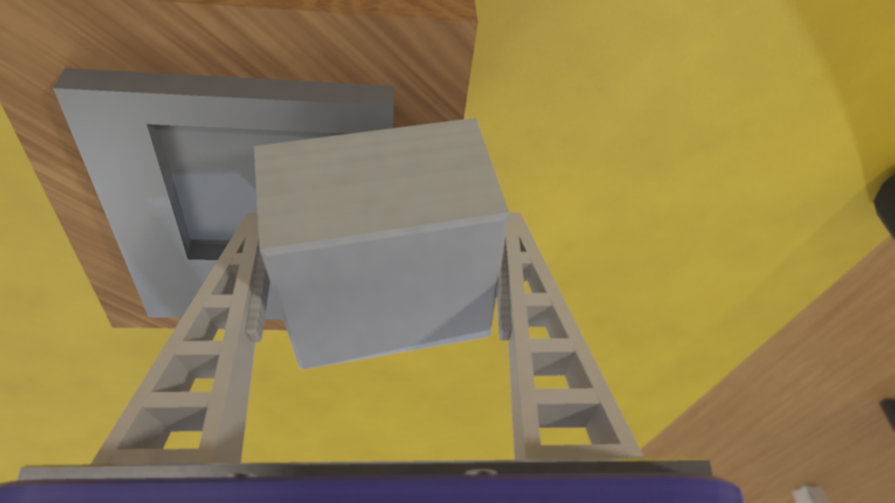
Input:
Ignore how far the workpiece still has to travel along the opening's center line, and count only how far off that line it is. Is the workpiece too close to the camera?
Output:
Yes.

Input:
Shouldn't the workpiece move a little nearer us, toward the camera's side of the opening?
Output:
No

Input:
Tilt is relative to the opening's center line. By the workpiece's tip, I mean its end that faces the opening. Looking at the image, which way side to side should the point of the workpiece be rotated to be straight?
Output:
Right

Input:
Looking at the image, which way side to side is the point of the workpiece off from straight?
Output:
Left

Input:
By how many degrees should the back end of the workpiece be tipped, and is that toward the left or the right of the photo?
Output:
10°, toward the left.

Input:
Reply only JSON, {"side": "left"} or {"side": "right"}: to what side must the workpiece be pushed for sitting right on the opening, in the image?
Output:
{"side": "left"}

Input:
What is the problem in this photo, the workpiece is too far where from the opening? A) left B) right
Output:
B

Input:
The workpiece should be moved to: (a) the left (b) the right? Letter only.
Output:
a

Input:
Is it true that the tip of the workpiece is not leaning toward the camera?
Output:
No

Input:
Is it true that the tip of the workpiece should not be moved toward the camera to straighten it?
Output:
Yes

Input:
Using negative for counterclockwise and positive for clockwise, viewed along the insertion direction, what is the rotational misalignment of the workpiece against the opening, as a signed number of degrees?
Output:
-5°
